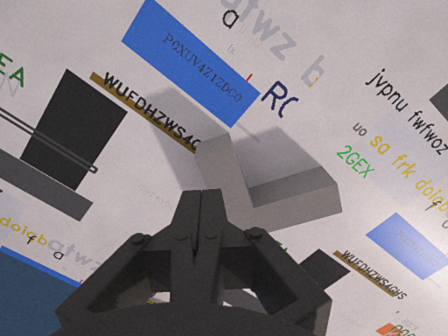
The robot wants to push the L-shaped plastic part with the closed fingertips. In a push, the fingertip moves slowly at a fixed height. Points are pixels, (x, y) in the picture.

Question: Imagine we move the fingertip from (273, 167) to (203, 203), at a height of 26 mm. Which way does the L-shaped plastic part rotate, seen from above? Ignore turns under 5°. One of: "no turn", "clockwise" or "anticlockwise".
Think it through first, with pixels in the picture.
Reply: In the picture, it goes mostly left.
The center of mass is at (257, 193). Projected to the push's height, it's at (259, 199).
The push's line passes above the center of mass.
Pushing left, above the center of mass, turns it counterclockwise.
Answer: anticlockwise
